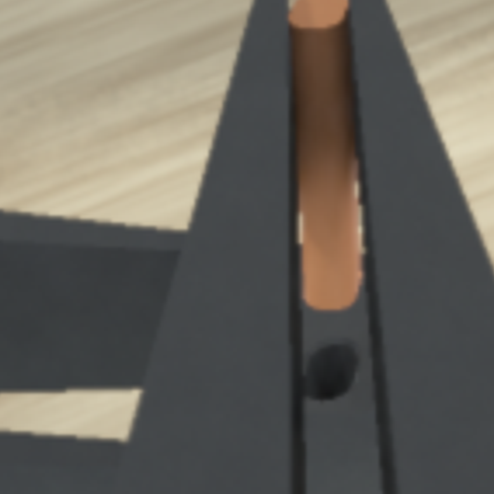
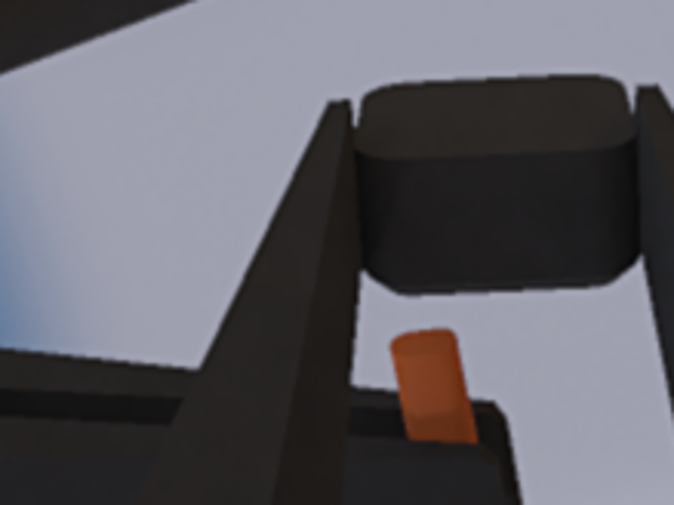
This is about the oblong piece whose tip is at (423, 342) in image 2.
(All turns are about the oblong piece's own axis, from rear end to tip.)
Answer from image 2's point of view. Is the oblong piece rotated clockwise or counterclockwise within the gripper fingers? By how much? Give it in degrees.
counterclockwise, 10.7°
